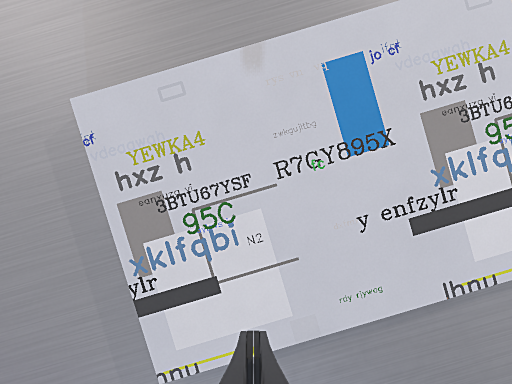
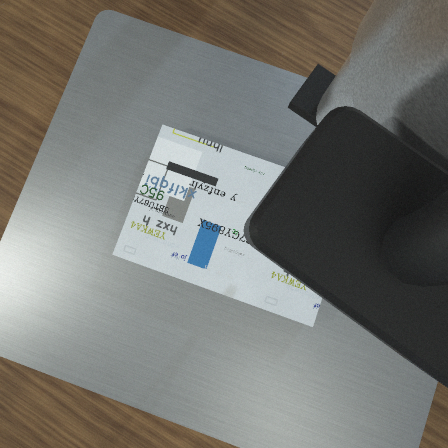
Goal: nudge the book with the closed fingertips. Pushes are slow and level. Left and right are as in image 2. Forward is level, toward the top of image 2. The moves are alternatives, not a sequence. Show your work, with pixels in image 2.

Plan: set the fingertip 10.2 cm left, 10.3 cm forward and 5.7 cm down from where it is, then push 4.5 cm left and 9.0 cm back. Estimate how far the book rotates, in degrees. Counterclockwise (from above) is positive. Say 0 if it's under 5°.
Center of mass: [235, 223]
Path: [193, 99] to [147, 186]
Looking along the push, its line passes 9.5 cm right of the center of mass.
Pushing on the right turns it counterclockwise.
Answer: 25

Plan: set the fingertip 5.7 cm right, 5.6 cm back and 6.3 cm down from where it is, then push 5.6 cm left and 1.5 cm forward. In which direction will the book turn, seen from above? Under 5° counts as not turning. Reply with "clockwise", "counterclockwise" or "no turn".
Center of mass: [235, 223]
Path: [351, 256] to [295, 240]
The line of the push goes through the center of mass.
That leaves almost no lever to turn it.
Answer: no turn

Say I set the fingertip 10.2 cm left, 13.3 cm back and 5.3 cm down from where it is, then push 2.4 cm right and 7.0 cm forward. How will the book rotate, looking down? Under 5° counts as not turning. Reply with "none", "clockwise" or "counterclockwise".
Center of mass: [235, 223]
Path: [191, 338] to [217, 263]
Looking along the push, its line passes 0.4 cm left of the center of mass.
That leaves almost no lever to turn it.
Answer: none

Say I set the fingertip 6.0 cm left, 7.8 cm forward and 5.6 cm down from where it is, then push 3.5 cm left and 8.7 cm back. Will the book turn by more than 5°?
Center of mass: [235, 223]
Path: [235, 123] to [200, 208]
Looking along the push, its line passes 3.8 cm right of the center of mass.
Pushing on the right turns it counterclockwise.
Answer: Yes.
